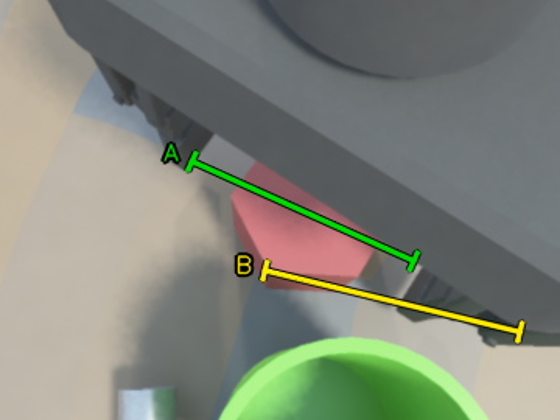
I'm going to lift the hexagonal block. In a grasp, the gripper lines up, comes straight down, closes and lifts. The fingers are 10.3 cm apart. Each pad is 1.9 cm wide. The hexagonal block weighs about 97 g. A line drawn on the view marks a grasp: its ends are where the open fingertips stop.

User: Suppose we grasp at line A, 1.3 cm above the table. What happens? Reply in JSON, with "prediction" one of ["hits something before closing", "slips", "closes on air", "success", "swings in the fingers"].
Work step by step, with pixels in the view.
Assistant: Open fingertips: (191, 161) and (413, 261)
Way in: clear.
The fingers overlap it by 3.0 cm from their tips.
Width at the pads: 5.5 cm
Once gripped, the pads press on it head-on.
Weight: about 97 g
Center of mass: (308, 217), 0.4 cm horizontally from the middle of where it's gripped
The pads can hold that.
Answer: {"prediction": "success"}
